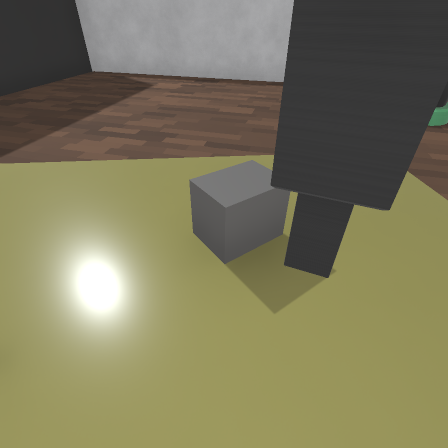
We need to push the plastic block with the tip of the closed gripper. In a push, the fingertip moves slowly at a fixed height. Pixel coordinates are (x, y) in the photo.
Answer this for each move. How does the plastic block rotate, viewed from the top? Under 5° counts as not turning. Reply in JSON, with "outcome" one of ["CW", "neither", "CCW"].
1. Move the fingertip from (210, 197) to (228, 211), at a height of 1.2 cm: {"outcome": "neither"}
